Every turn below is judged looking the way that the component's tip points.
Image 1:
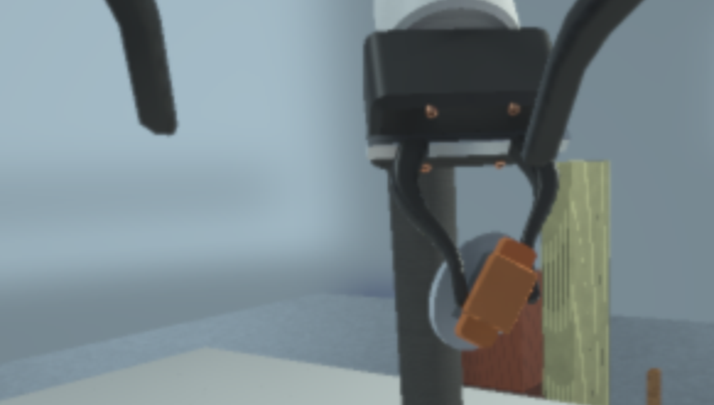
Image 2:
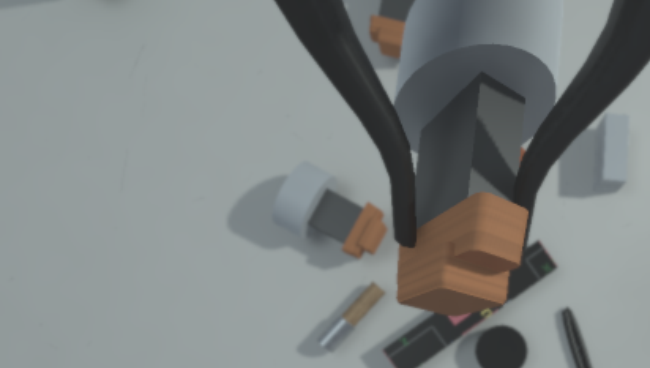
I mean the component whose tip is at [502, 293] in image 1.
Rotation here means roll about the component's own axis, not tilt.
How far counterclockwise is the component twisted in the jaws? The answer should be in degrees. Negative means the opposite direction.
30
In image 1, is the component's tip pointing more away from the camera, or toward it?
Toward
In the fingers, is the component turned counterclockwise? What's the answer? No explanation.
Yes
